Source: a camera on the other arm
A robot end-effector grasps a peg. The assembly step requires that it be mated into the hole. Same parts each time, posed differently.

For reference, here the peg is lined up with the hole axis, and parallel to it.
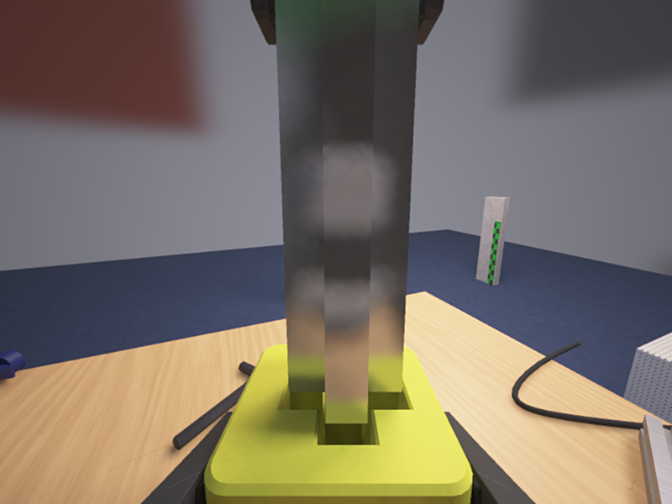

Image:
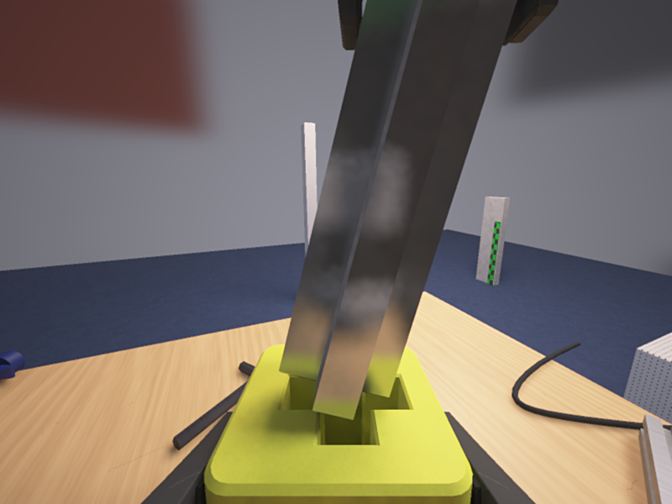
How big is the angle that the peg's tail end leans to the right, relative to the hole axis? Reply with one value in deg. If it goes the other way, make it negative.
14
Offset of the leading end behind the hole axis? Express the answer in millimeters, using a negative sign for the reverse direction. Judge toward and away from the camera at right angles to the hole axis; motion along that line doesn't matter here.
0.0
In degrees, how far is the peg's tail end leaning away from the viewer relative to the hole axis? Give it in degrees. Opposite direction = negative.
0
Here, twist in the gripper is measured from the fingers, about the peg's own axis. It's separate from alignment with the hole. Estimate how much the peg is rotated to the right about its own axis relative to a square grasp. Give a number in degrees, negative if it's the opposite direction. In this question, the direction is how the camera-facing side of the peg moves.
4
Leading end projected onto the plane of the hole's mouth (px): [333, 389]
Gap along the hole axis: 6.0 mm

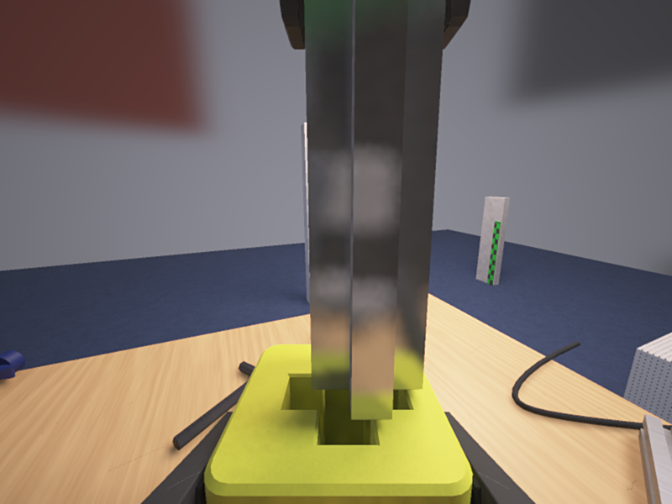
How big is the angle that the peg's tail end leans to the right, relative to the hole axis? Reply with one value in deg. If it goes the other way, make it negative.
0
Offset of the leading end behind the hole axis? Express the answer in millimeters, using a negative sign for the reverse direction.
2.5
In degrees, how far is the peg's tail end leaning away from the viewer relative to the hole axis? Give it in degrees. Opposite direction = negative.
0
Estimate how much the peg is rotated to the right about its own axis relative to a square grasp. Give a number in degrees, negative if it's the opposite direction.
0
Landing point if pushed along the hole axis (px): [365, 386]
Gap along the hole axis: 2.6 mm

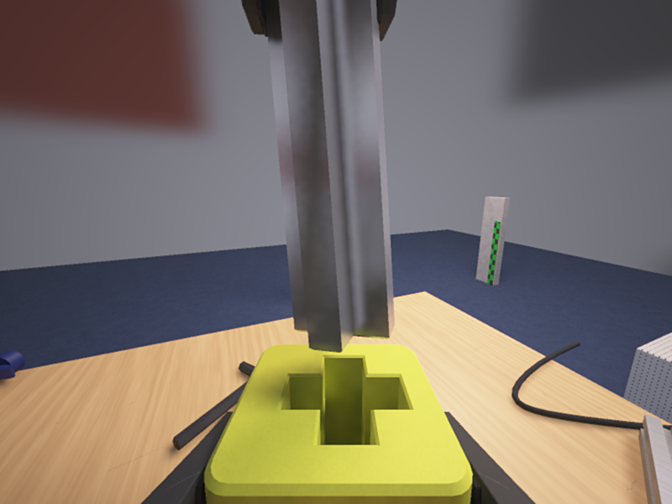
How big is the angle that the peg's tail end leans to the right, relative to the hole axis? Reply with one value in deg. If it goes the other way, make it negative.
-4
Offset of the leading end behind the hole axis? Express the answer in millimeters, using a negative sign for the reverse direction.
13.9
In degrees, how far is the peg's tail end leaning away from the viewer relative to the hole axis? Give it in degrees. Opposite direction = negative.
4
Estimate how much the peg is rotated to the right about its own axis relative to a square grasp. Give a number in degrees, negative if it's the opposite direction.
-26
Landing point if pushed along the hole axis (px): [344, 367]
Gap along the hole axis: 17.7 mm

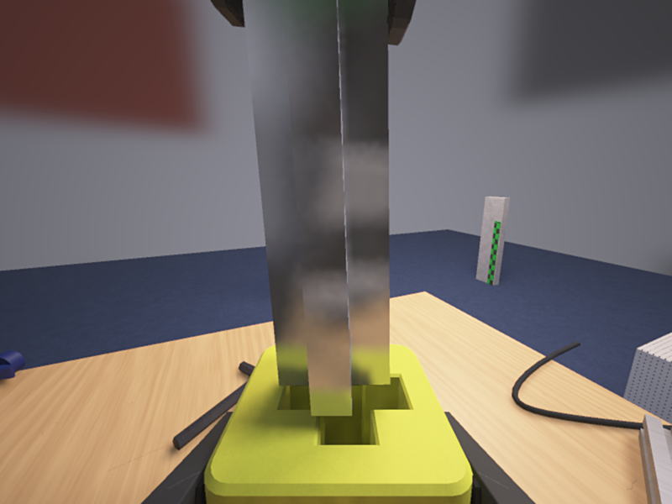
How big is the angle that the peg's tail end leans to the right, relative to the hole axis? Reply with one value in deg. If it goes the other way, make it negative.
-2
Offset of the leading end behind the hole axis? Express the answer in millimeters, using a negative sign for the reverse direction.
2.1
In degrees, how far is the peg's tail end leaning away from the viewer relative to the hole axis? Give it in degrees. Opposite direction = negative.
-1
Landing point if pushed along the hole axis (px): [335, 386]
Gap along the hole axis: 4.4 mm
